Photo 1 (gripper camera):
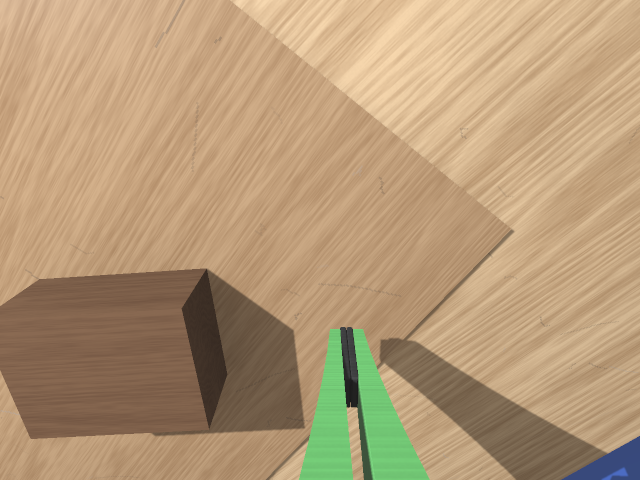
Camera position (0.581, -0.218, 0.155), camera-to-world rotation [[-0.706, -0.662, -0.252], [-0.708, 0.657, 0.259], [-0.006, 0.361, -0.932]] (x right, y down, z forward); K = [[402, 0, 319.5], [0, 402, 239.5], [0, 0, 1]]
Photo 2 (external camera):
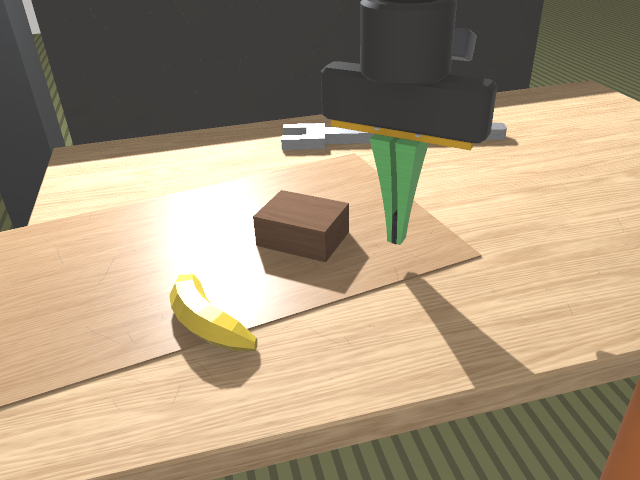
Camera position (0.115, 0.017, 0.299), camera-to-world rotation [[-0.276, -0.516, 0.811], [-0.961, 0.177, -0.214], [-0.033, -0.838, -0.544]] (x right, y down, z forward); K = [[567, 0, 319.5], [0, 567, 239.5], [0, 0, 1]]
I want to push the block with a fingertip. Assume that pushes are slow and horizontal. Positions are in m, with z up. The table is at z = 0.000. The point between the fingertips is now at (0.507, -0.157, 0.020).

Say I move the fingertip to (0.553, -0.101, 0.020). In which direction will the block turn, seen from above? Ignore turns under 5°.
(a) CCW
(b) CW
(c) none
c

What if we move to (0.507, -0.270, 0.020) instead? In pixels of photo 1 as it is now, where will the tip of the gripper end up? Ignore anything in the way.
(596, 135)

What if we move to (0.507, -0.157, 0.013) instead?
(345, 330)

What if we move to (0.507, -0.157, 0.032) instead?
(347, 359)
